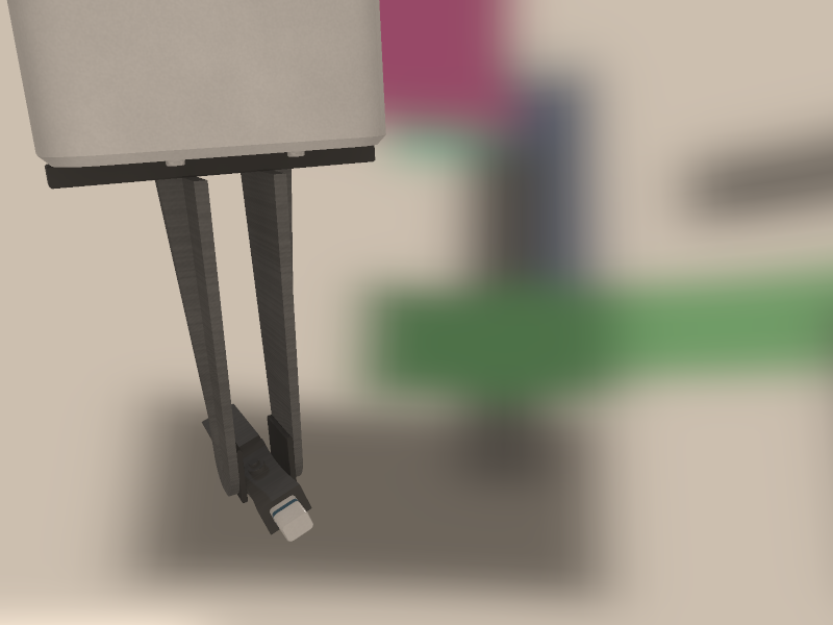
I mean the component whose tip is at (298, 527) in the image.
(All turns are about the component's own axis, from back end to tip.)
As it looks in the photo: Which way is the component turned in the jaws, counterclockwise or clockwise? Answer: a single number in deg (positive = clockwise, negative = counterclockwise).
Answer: -18.9
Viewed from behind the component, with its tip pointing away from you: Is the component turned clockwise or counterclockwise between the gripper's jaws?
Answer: Clockwise
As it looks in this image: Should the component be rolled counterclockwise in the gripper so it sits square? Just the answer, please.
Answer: No
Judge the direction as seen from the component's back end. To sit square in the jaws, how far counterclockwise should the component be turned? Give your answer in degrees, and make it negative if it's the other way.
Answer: +18.9
